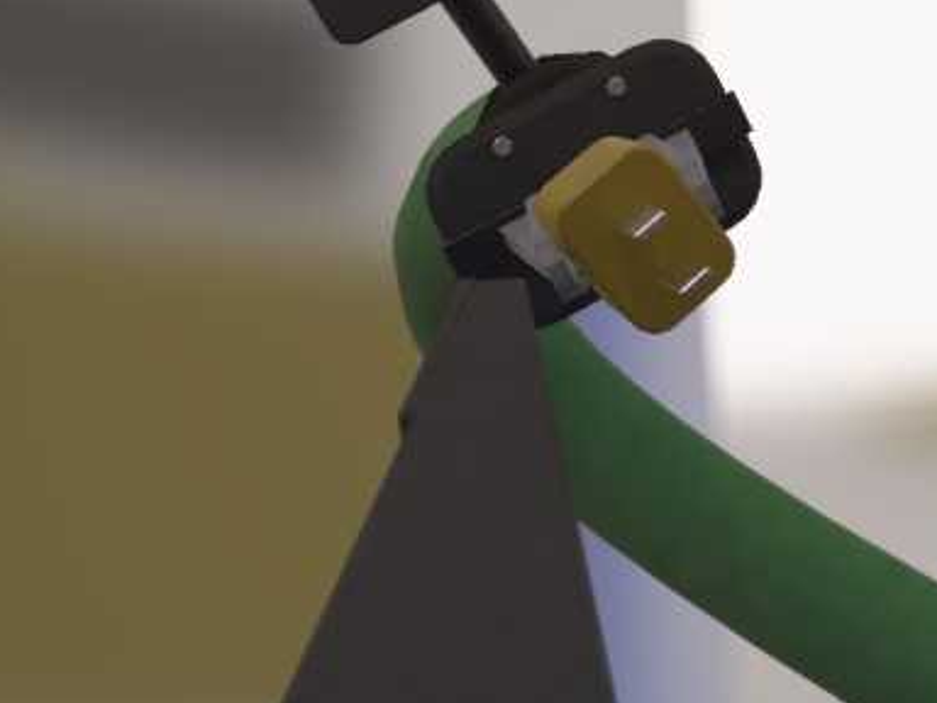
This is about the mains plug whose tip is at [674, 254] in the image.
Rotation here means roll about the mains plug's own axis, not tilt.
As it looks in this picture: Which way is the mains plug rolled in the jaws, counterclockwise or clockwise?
counterclockwise
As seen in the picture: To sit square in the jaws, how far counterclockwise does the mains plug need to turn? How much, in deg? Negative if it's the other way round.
-11
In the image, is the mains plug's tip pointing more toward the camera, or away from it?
toward
